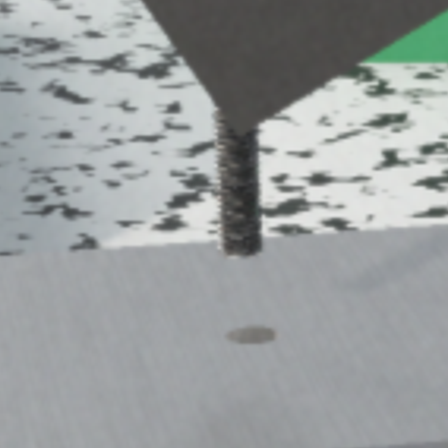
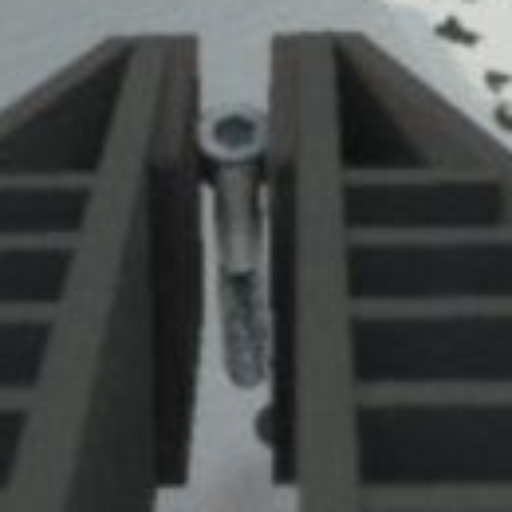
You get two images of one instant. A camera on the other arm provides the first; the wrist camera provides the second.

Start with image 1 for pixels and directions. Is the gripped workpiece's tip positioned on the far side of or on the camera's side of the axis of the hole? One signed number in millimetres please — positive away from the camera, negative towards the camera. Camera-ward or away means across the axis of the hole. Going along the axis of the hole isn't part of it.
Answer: -2

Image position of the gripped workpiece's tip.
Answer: [240, 253]

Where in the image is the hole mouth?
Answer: [252, 335]

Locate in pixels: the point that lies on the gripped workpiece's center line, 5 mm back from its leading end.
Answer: [237, 177]

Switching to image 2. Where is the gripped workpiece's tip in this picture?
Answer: [245, 370]

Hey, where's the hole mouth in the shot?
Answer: [280, 425]

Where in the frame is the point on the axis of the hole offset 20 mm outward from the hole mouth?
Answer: [273, 239]

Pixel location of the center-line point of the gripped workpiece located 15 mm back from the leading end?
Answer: [238, 223]

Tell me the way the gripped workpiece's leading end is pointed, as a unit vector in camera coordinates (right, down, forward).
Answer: [0.03, 0.75, 0.66]

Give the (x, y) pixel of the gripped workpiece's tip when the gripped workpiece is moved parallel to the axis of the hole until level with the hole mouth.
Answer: [248, 424]

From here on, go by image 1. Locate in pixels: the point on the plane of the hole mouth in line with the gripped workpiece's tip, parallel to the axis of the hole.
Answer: [242, 345]

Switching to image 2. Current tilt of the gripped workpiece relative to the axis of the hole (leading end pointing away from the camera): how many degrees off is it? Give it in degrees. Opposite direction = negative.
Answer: -1
